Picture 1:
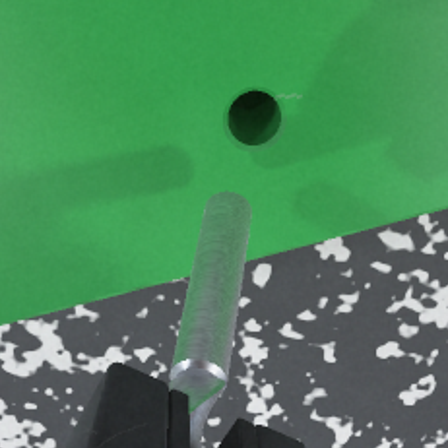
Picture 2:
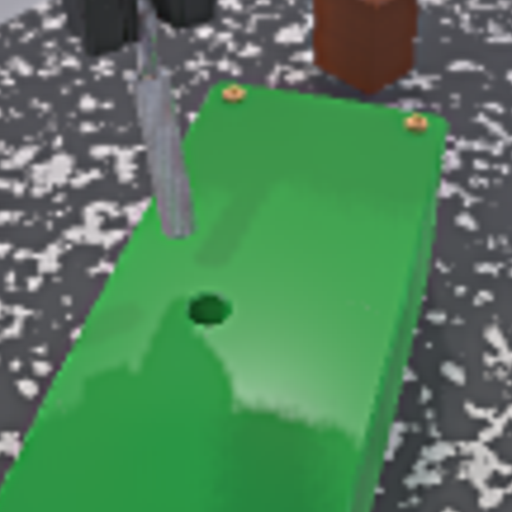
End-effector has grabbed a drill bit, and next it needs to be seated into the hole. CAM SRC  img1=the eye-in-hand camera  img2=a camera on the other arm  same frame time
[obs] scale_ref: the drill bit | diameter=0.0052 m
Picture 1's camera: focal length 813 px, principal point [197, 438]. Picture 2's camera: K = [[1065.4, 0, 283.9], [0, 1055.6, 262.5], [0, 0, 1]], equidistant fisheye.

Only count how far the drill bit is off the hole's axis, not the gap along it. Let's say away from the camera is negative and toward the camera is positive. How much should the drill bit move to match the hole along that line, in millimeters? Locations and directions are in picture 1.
+5.8 mm
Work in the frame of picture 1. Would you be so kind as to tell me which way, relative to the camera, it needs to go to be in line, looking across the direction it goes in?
Toward the camera
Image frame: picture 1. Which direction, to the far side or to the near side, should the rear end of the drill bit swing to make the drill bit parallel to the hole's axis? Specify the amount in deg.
Near side, 12 degrees
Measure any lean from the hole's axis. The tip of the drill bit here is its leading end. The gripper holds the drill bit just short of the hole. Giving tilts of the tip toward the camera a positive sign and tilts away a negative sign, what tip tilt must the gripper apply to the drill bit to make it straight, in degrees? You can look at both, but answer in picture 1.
-12°
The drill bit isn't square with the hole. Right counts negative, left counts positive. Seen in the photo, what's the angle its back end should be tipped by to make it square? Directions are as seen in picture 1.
-10°
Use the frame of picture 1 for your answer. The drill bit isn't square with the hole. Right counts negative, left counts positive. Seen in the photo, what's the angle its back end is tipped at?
10°
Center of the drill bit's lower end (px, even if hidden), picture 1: [228, 208]
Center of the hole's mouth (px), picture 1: [254, 120]
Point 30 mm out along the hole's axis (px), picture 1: [274, 234]
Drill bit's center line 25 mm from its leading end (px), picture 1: [198, 379]
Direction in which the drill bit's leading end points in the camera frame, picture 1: [0.13, -0.79, 0.60]
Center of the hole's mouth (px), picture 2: [208, 307]
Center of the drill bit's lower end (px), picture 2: [181, 232]
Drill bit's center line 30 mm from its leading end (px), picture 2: [143, 39]
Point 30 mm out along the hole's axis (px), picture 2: [198, 149]
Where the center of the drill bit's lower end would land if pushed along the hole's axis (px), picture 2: [185, 279]
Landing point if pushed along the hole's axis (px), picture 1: [226, 175]
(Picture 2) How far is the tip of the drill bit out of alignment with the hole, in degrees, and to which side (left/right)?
6 degrees, right
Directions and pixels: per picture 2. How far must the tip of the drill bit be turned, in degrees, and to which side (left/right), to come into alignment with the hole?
6 degrees, left
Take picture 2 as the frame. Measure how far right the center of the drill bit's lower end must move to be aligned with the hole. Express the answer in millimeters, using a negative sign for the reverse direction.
3.2
